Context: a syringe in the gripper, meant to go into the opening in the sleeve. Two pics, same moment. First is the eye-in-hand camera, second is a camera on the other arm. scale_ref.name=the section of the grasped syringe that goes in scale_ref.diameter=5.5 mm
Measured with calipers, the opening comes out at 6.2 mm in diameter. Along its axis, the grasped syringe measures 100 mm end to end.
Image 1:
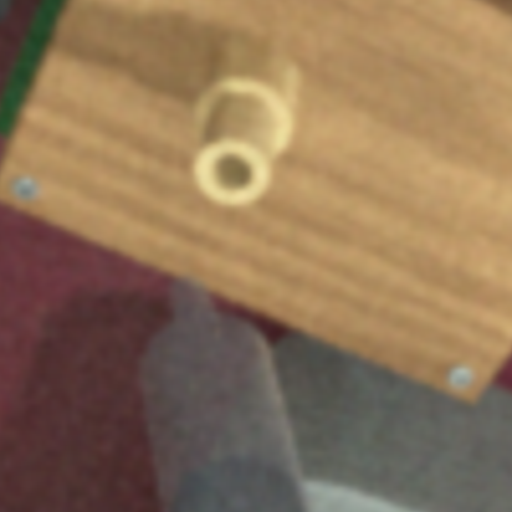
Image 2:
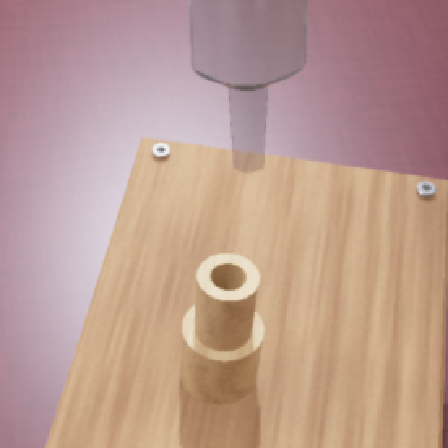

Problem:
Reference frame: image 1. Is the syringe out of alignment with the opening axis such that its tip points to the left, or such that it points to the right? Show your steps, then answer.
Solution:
Tip at [187, 288]
30 mm back along its center line: [222, 443]
If it were straight, that would be at [149, 447]
The difference has a component of 69.7 px to the right
At about 8.95 px/mm, that's 69.7 / 8.95 = 7.8 mm
Its rear end leans asin(7.8 / 30) = 15° that way, so its tip points to the left
Final answer: left

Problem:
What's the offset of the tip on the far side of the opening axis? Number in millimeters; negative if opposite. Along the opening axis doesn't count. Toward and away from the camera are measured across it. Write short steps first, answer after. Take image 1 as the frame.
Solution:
Image 1: tip at [187, 288], opening at [231, 172]
Image 2: tip at [248, 165], opening at [228, 276]
Let g be the gap along the axis, d the offset away from image 1's camera, and s the offset to the right in image 1
s ≈ -2.2 mm
In image 1 it looks 15.5 mm out along the axis: 0.55 g + 0.84 d + 0.01 s = 15.5
In image 2 it looks 1.3 mm across the axis (right is positive): 0.99 d - 0.14 s = 1.3
Solving: g = 26.7 mm, d = 1.0 mm
Final answer: 1.0

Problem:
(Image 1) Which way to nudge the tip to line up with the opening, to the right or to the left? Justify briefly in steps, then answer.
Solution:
Tip at [187, 288], opening at [231, 172]
Gap along the axis ≈ 26.9 mm
Pushed straight in, it lands at [215, 174]
Its miss has a component of 15.9 px to the left
Scale that way ≈ 7.15 px/mm
Offset = 15.9 / 7.15 = 2.2 mm
Final answer: right

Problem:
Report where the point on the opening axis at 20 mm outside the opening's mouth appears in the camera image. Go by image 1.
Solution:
[213, 255]

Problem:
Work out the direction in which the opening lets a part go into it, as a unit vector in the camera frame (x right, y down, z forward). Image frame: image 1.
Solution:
[0.06, -0.63, 0.77]

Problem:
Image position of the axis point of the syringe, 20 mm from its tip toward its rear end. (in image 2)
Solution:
[247, 31]

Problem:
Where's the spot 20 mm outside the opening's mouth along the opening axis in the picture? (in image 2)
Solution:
[237, 189]

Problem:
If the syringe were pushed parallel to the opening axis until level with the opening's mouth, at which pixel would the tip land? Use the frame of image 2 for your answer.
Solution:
[235, 286]

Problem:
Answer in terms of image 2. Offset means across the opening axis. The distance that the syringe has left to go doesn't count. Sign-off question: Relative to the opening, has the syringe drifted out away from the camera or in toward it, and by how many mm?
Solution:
In toward the camera, 2.1 mm

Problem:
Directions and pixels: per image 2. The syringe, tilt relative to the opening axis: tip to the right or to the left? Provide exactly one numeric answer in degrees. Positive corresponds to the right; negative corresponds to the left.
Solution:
6

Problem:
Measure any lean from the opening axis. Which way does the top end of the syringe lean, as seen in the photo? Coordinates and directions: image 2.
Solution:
Left
